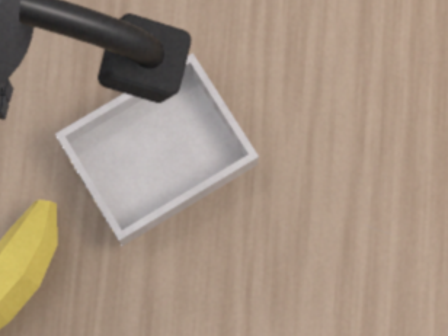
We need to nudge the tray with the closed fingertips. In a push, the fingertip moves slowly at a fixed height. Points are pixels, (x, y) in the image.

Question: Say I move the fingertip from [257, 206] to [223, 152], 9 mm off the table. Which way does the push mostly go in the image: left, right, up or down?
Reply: up

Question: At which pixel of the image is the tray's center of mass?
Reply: [157, 150]

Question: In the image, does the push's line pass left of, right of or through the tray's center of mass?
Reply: Right of it

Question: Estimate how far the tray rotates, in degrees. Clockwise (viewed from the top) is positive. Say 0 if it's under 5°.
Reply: -19
